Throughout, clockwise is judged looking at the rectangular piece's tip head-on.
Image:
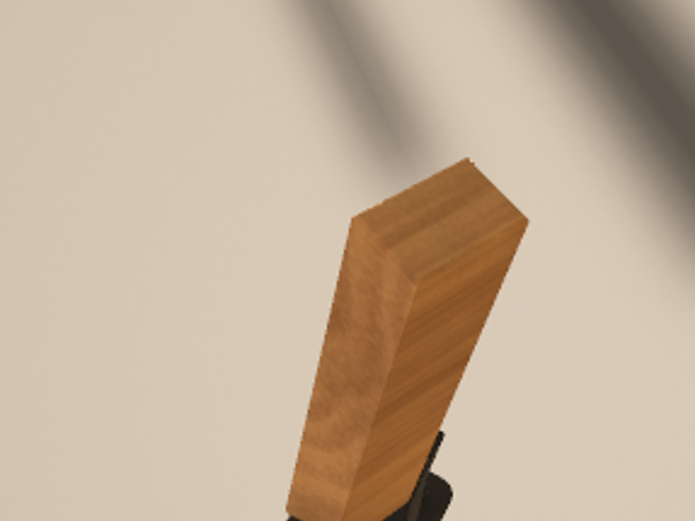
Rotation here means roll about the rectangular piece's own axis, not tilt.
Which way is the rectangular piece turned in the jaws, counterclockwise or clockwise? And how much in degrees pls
clockwise, 22°
